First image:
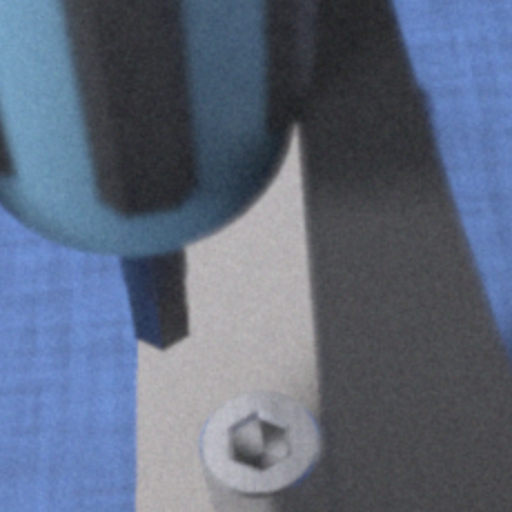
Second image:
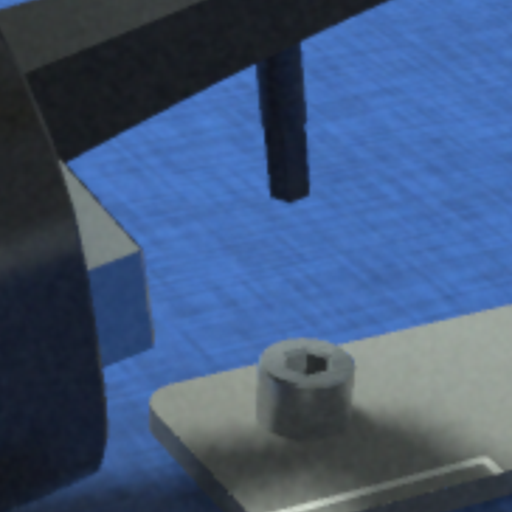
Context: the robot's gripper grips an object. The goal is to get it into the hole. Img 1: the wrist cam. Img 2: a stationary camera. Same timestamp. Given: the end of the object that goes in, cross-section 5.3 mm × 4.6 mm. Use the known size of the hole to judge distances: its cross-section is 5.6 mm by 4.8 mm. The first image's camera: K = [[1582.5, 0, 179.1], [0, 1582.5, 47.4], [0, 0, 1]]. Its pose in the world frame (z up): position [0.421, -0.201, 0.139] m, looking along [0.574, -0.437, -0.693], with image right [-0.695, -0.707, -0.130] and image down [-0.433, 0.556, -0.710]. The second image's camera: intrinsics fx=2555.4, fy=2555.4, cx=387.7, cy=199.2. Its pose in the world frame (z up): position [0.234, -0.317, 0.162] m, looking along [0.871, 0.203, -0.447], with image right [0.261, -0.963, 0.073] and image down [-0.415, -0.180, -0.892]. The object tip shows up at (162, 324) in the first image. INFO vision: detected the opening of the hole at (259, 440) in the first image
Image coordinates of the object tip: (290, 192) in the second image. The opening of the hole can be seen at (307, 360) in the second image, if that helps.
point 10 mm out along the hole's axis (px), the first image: (248, 379)
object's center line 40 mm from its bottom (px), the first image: (124, 55)
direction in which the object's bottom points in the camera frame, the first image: [0.05, 0.57, 0.82]
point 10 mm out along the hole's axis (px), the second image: (312, 285)
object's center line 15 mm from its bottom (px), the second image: (280, 83)
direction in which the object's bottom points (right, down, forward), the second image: [0.05, 0.81, 0.58]
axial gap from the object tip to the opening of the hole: 19 mm
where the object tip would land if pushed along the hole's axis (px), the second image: (281, 335)
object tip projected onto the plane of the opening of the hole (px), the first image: (190, 445)

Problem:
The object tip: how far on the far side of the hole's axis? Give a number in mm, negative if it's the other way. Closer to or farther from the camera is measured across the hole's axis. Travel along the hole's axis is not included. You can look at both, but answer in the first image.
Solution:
1

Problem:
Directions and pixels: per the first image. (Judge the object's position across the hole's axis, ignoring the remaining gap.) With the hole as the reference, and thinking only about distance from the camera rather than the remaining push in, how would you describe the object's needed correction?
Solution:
Closer to the camera

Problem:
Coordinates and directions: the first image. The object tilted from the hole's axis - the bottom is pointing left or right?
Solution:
left

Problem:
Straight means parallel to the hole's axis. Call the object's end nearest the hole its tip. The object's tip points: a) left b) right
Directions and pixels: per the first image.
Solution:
a

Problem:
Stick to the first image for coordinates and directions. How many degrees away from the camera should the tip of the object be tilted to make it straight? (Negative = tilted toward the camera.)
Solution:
-11°

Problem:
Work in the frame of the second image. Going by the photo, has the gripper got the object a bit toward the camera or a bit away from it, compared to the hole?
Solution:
A bit away from the camera, 6 mm.
